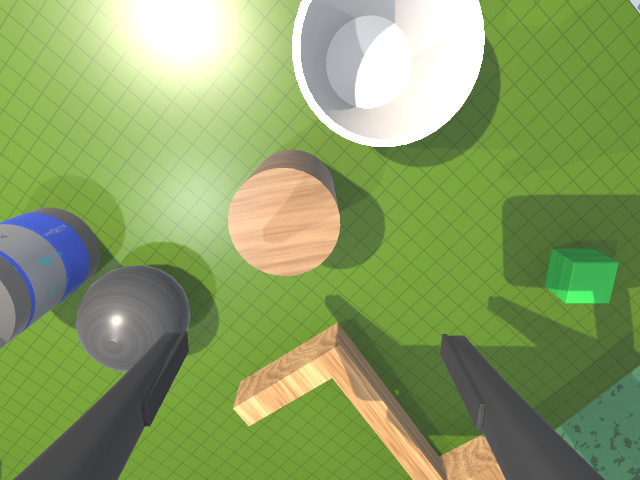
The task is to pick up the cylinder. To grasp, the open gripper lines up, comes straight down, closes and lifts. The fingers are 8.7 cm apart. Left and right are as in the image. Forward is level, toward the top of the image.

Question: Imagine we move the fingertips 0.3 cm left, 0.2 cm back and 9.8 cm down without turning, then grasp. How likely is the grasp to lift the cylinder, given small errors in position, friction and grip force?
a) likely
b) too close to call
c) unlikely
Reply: c
